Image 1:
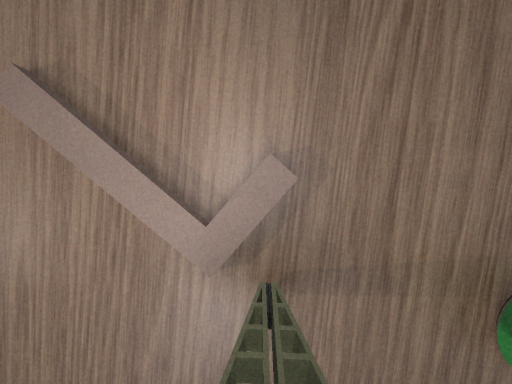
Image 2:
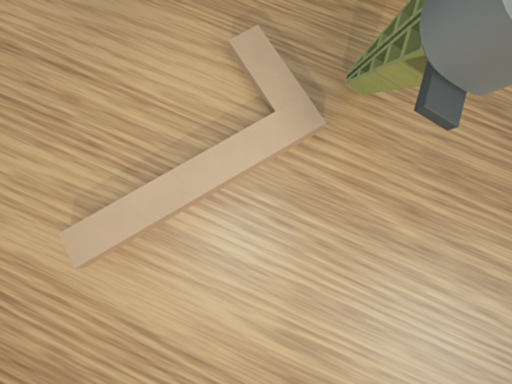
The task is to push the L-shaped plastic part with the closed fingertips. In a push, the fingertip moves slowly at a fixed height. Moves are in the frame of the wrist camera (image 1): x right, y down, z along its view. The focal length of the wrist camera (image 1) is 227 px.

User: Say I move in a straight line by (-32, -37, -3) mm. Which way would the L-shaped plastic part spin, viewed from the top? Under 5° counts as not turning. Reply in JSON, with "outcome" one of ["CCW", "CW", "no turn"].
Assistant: {"outcome": "no turn"}
